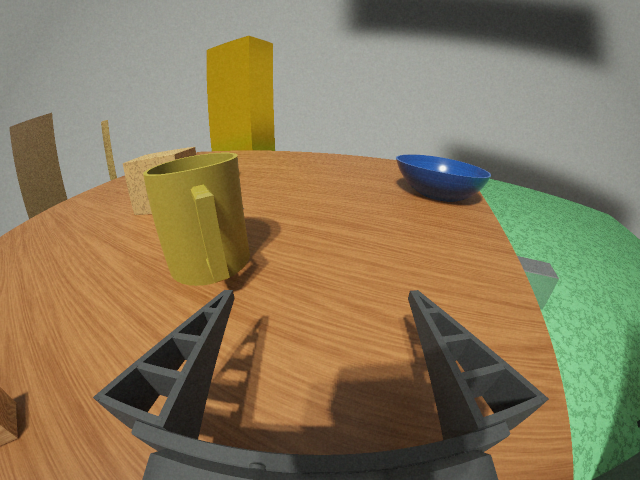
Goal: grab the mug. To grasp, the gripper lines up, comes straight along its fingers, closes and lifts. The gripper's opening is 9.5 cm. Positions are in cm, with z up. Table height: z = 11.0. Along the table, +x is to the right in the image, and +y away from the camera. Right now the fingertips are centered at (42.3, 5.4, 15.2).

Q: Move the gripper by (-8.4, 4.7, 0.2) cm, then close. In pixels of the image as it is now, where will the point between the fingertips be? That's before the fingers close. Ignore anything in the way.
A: (205, 247)

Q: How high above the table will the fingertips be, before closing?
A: 4.4 cm

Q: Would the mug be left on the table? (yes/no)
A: no

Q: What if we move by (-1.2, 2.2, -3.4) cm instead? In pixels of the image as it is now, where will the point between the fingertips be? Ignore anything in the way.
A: (302, 312)

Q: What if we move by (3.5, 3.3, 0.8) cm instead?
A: (377, 251)

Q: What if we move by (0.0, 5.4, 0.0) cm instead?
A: (320, 245)
